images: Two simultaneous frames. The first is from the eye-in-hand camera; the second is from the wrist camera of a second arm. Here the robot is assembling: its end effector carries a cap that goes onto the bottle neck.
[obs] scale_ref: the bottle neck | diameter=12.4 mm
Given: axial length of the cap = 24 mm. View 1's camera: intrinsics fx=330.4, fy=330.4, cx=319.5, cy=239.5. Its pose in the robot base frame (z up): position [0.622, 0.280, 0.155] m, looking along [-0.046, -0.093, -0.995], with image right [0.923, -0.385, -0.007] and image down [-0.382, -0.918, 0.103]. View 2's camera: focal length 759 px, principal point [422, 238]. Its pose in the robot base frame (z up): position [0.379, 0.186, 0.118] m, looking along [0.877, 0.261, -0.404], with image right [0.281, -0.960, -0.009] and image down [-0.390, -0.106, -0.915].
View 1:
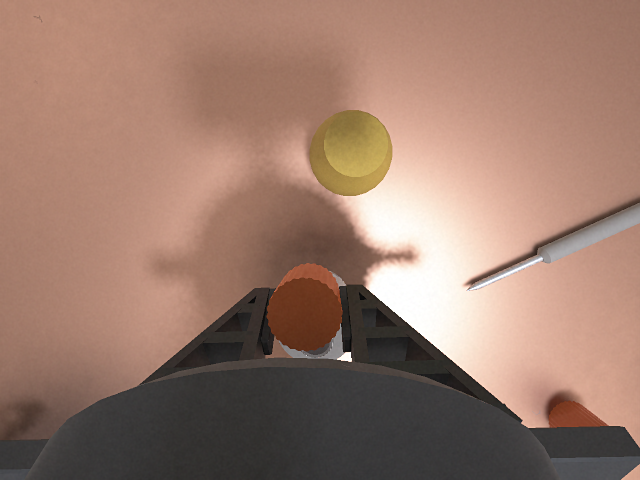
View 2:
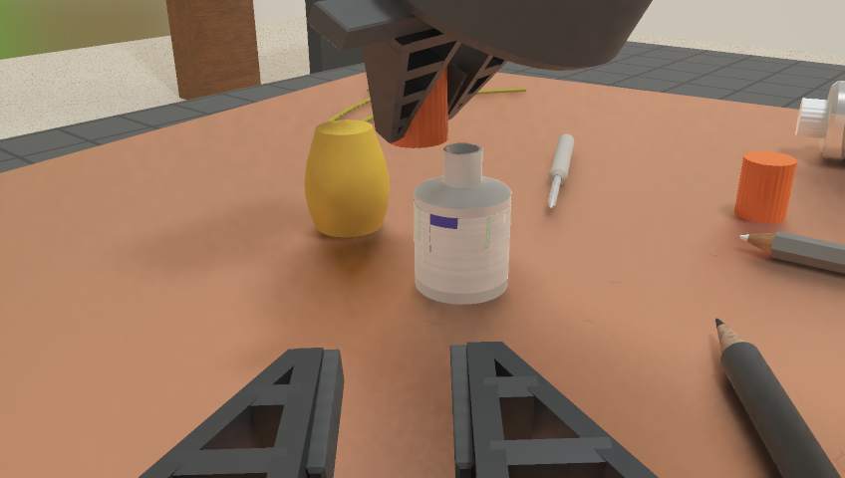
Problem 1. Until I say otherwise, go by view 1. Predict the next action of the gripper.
Shift the cap 3.3 mm right and 16.5 mm farther from the camera. Then push it straight on.
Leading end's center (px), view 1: [309, 292]
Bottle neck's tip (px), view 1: [315, 340]
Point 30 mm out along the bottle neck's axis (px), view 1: [312, 389]
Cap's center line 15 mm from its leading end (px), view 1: [306, 305]
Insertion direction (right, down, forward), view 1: [0.01, -0.10, 0.99]
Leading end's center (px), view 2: [418, 139]
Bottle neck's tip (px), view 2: [463, 148]
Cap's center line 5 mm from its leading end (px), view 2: [417, 124]
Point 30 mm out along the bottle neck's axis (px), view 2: [464, 51]
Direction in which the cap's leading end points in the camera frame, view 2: [0.04, 0.91, 0.40]
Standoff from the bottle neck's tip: 0.4 mm
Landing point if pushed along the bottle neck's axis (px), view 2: [418, 140]
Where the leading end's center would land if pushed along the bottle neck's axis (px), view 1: [309, 292]

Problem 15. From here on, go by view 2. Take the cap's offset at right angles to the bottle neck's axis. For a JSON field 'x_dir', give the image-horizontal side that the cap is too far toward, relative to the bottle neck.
left

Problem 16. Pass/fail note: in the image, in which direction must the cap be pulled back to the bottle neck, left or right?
Right
